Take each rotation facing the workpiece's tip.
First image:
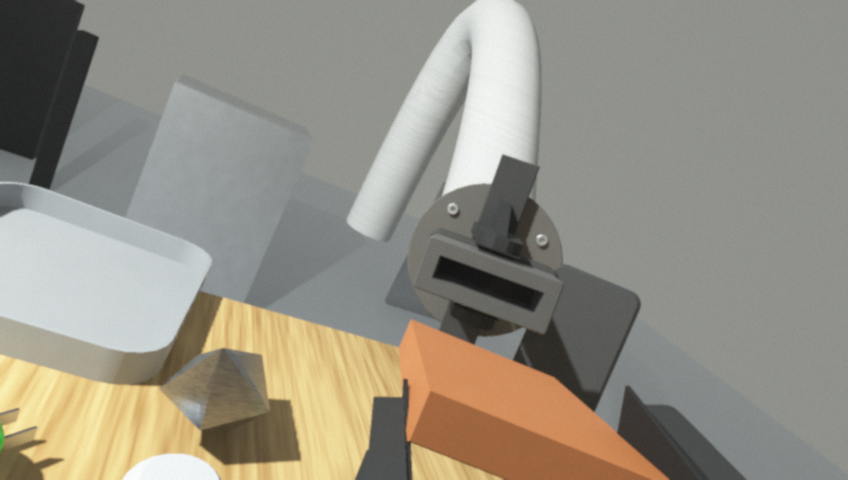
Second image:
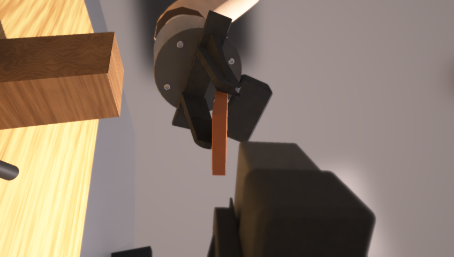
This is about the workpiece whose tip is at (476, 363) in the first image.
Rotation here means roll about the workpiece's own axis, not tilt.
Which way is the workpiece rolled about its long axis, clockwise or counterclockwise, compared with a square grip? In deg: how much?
Counterclockwise, 20°
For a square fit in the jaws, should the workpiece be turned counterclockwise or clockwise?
Clockwise
